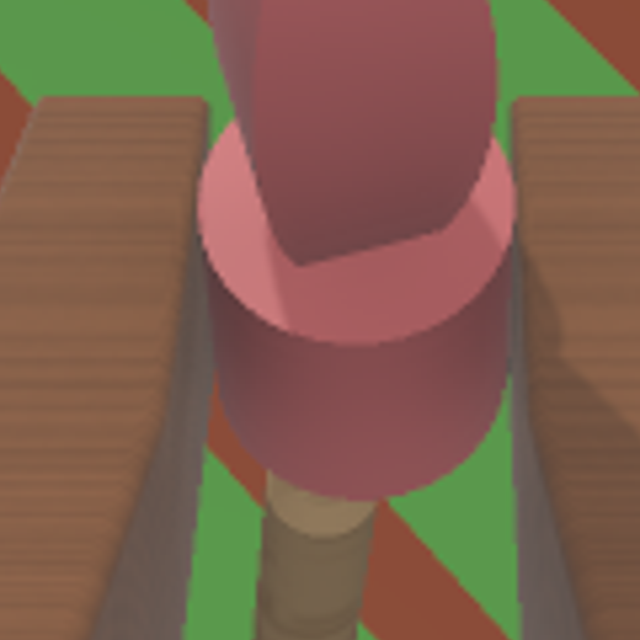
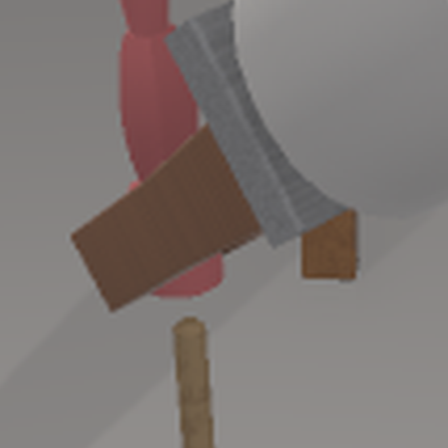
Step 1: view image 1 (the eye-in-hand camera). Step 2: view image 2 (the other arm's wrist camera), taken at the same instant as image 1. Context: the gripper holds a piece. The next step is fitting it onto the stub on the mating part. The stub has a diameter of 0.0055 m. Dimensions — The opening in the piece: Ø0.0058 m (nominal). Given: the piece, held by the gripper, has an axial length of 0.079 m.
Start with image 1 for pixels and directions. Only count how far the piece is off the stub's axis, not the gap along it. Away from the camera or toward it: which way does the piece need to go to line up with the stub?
toward
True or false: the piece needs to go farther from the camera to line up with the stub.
False
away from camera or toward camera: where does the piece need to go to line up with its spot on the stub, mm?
toward camera, 2.5 mm
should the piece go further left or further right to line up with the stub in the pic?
further left
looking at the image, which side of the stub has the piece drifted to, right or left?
right
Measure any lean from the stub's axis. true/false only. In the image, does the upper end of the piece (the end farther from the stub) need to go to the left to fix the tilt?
false
